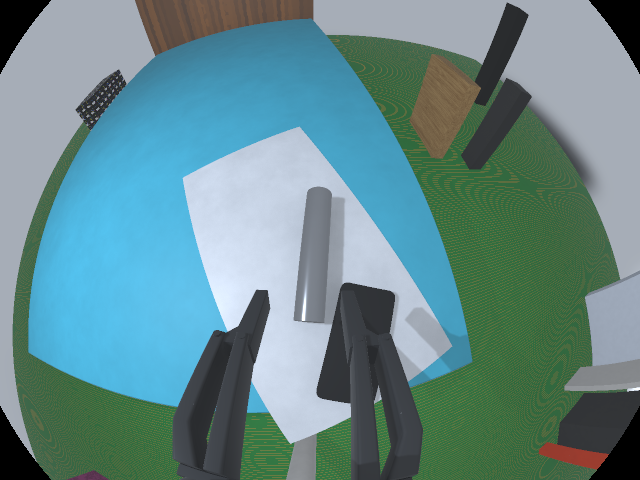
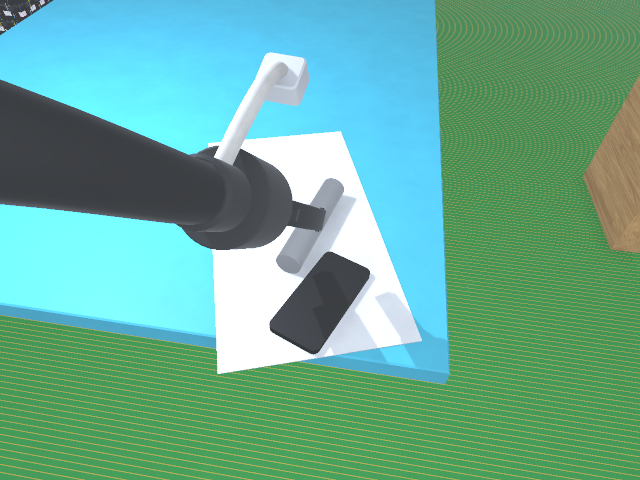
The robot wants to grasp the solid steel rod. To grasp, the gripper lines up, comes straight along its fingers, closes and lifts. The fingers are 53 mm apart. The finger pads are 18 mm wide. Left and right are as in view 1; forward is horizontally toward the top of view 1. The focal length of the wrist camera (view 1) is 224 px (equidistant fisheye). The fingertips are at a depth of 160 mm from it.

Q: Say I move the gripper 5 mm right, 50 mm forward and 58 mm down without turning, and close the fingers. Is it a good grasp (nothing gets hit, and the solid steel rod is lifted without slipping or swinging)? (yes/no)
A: no

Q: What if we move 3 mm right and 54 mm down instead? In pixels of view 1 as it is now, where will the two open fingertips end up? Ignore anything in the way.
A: [283, 307] and [338, 308]

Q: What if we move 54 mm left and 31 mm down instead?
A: [220, 301] and [275, 304]

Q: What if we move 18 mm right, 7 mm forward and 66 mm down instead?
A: [300, 303] and [351, 302]
